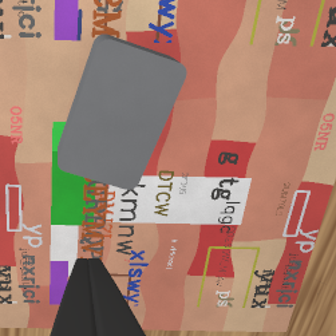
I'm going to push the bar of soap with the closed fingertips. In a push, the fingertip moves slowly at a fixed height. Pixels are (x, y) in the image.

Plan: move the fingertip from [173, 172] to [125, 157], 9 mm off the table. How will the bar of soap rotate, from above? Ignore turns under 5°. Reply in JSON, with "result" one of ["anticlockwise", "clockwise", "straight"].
{"result": "clockwise"}
